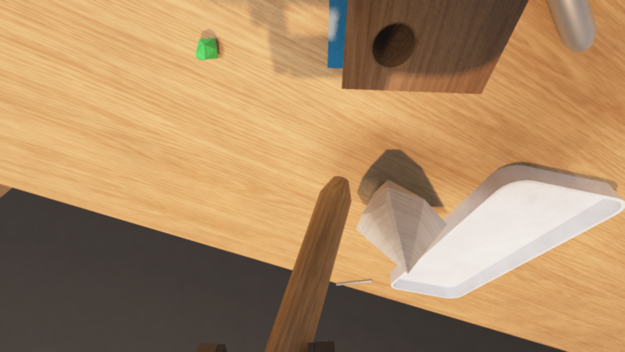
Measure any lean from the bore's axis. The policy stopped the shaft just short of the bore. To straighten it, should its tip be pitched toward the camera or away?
Its tip should be pitched away from the camera.
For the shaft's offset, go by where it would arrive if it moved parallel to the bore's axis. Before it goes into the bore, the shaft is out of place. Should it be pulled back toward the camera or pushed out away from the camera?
Pulled back
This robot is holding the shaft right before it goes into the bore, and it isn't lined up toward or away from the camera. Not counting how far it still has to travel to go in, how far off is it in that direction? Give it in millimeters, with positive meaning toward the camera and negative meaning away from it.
-42.1 mm
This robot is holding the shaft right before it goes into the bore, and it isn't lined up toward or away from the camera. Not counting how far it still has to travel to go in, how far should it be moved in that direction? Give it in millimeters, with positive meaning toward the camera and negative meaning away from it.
+42.1 mm
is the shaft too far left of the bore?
yes
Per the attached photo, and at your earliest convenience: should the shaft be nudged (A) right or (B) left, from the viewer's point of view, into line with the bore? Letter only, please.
A
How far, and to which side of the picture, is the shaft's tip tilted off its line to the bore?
15° to the right
